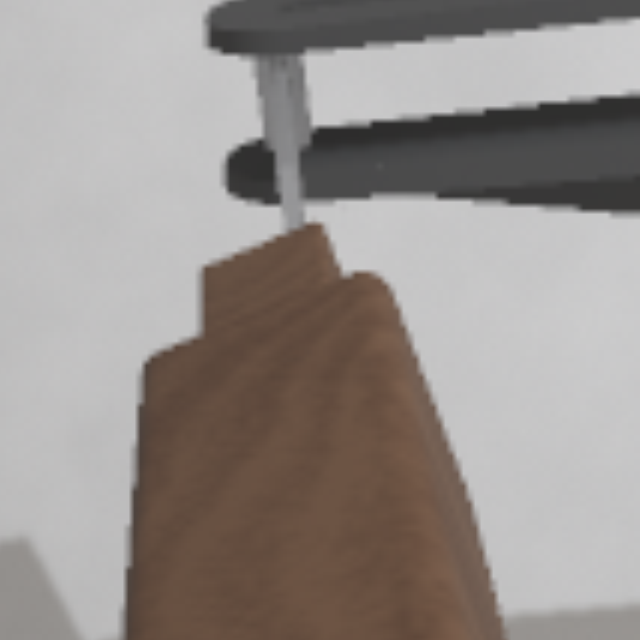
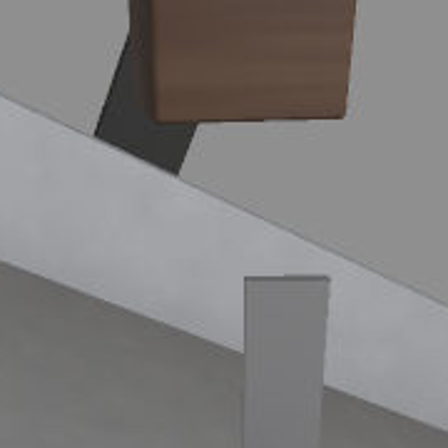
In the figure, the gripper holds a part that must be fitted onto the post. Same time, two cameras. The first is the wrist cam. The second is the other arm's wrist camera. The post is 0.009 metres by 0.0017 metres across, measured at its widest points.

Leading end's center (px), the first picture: x=299, y=343
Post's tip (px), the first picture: x=292, y=218
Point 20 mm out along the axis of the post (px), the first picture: x=299, y=301
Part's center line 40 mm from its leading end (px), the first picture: x=323, y=562
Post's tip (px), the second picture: x=287, y=278
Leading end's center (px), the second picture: x=237, y=111
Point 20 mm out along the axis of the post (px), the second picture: x=296, y=54
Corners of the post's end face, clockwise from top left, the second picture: x=244, y=275, x=328, y=275, x=330, y=280, x=244, y=281
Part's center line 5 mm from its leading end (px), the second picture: x=238, y=48
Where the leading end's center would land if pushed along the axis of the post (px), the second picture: x=236, y=276
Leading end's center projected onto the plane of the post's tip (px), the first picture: x=294, y=277
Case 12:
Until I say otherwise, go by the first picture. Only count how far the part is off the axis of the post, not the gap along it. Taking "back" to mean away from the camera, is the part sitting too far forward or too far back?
too far back
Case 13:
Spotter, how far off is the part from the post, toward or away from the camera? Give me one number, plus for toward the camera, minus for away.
-5.4 mm
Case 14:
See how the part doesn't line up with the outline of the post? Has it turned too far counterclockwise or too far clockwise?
counterclockwise
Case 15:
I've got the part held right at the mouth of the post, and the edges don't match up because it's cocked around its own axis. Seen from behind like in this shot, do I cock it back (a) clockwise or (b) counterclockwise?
a
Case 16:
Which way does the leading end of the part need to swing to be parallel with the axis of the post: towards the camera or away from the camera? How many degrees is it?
Towards, 1.1°
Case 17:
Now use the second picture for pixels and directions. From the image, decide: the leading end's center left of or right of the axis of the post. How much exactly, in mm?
Left, 5.4 mm
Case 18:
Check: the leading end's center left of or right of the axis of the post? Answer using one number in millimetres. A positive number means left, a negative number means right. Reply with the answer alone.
5.4
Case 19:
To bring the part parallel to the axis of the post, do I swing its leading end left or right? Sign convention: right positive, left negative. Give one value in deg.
1.1
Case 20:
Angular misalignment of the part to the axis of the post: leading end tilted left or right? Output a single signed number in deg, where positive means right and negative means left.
-1.1
